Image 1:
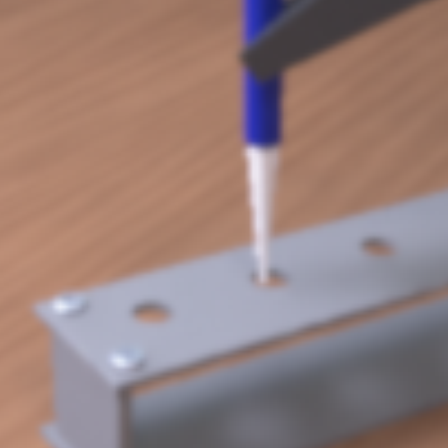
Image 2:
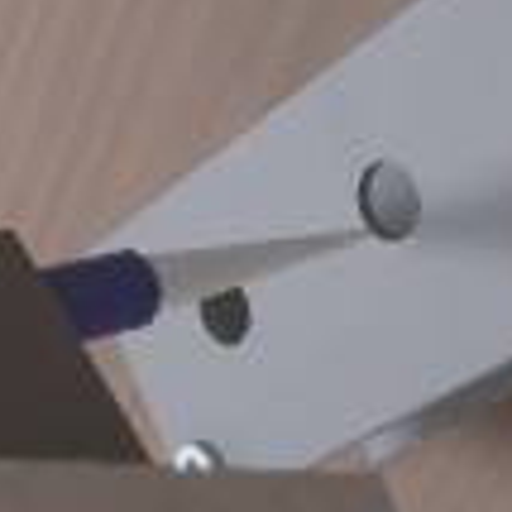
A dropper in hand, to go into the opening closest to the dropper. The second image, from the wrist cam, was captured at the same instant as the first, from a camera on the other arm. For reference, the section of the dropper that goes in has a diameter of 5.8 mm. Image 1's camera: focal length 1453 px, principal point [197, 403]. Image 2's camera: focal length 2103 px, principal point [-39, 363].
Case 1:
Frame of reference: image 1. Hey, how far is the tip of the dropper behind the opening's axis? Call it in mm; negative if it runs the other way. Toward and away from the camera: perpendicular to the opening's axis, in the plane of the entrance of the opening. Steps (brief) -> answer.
Image 1: tip at [263, 281], opening at [270, 278]
Image 2: tip at [369, 233], opening at [388, 201]
Let g be the gap along the axis, d the offset away from image 1's camera, and s the offset to the right in image 1
s ≈ -1.4 mm
In image 1 it looks -0.6 mm out along the axis: 0.88 g + 0.48 d = -0.6
In image 2 it looks 2.6 mm across the axis (down is positive): -0.94 d + 0.35 s = 2.6
Solving: g = 1.1 mm, d = -3.3 mm
Answer: -3.3

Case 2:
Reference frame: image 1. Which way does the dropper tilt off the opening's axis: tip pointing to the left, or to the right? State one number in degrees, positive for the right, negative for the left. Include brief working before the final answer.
Tip at [263, 281]
50 mm back along its center line: [263, 41]
If it were straight, that would be at [273, 42]
The difference has a component of 10.0 px to the left
At about 5.42 px/mm, that's 10.0 / 5.42 = 1.8 mm
Its tail end leans asin(1.8 / 50) = 2° that way, so its tip points to the right
Answer: +2

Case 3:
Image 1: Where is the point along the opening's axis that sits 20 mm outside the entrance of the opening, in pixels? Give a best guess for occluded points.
[274, 189]

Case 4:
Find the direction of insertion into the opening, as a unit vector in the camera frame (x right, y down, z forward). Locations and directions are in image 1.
[-0.01, 0.83, 0.55]

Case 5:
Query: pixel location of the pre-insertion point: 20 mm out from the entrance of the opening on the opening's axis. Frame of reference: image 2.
[243, 239]

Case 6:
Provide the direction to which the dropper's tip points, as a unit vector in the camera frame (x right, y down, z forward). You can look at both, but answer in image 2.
[0.81, -0.20, 0.55]

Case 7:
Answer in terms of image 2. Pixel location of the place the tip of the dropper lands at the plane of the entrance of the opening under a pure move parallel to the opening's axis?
[376, 231]

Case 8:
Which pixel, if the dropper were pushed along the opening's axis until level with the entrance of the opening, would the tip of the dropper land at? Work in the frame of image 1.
[263, 285]

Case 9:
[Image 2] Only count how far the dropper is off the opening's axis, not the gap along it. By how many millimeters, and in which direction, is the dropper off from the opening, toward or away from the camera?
2.5 mm away from the camera

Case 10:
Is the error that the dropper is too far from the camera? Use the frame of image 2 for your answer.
Yes

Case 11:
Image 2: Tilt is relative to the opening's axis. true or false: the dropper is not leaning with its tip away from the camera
true

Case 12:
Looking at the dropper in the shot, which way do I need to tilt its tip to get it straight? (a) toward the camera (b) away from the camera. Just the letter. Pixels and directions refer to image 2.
b

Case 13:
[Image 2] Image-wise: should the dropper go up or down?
Up

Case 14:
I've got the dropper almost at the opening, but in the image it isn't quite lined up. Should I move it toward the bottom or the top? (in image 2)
top
